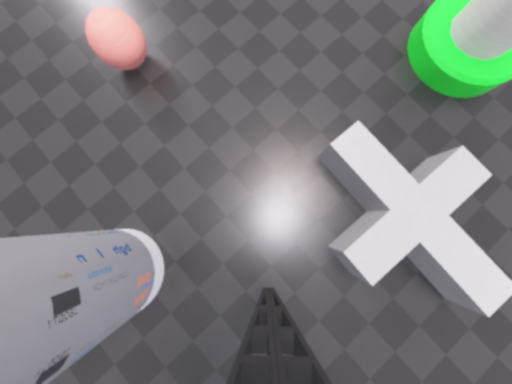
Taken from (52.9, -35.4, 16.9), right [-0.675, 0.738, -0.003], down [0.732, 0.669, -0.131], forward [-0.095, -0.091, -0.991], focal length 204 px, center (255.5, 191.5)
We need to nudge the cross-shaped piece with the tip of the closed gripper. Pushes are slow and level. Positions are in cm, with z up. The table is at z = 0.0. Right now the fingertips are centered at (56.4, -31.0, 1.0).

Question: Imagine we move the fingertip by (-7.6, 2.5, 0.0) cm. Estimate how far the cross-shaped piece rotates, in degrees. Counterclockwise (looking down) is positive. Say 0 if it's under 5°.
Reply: 0
